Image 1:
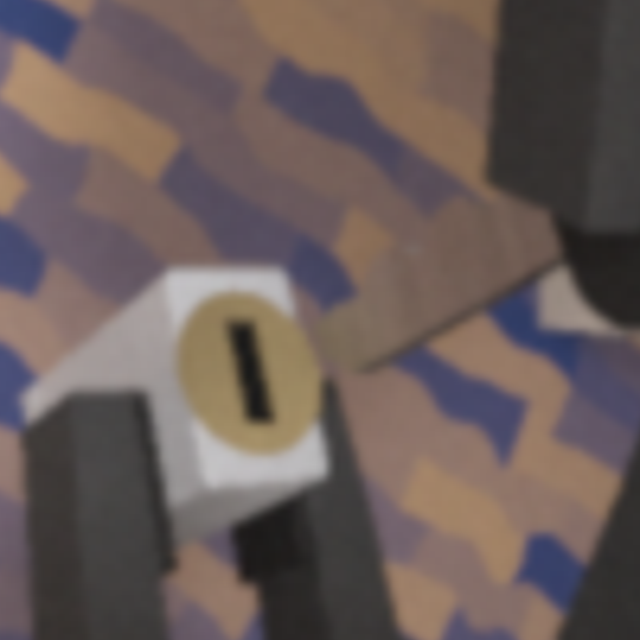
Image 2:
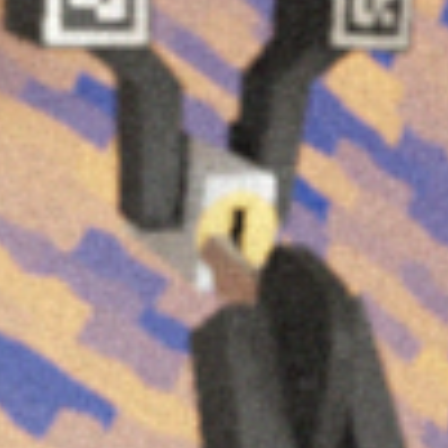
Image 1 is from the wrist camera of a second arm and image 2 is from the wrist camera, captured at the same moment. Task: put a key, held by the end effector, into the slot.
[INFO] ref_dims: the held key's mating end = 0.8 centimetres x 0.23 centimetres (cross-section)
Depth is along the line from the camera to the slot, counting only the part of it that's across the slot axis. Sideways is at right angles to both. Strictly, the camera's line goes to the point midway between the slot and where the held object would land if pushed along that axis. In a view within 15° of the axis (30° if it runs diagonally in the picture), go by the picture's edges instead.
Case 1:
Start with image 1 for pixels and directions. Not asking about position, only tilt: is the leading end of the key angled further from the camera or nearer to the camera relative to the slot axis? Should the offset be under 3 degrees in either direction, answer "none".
nearer
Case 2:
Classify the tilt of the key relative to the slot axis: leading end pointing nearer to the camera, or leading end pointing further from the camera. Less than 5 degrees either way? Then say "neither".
nearer
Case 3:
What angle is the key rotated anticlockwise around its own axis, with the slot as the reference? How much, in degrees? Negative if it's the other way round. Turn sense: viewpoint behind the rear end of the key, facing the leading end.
0
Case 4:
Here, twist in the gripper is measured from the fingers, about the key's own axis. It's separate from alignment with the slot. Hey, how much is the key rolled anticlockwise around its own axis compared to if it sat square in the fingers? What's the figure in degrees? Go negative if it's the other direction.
0
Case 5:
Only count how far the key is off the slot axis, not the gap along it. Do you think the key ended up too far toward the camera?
No
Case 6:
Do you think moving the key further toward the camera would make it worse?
No
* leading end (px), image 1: (325, 339)
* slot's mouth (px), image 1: (250, 372)
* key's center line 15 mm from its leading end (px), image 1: (456, 262)
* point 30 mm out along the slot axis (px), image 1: (476, 210)
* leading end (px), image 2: (207, 251)
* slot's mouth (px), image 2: (236, 233)
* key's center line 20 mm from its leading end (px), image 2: (250, 302)
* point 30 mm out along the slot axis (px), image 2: (343, 305)
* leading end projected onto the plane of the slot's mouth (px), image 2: (199, 245)
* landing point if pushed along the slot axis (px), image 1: (309, 351)
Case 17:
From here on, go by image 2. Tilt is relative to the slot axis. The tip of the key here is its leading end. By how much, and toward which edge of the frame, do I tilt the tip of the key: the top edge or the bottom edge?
6° toward the bottom edge
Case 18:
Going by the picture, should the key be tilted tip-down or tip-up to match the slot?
tip-down
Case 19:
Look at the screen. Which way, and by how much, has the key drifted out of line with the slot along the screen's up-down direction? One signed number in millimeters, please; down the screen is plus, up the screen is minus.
+4.6 mm
